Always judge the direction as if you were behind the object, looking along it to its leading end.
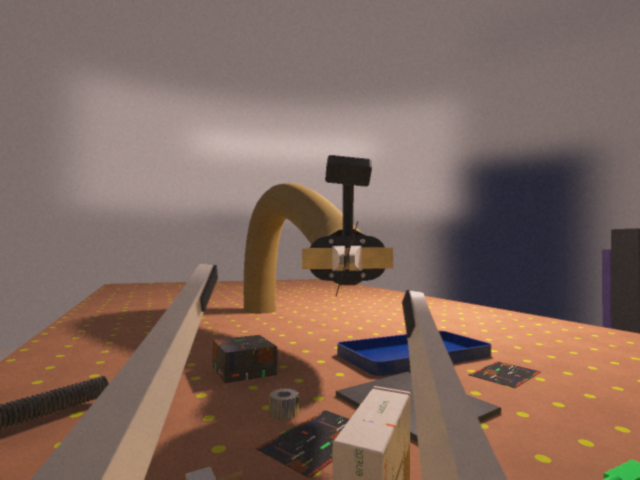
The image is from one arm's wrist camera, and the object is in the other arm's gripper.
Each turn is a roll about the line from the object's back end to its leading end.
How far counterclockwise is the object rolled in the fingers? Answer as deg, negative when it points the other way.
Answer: 17
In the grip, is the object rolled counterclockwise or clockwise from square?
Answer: Counterclockwise
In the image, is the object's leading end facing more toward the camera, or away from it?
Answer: Toward
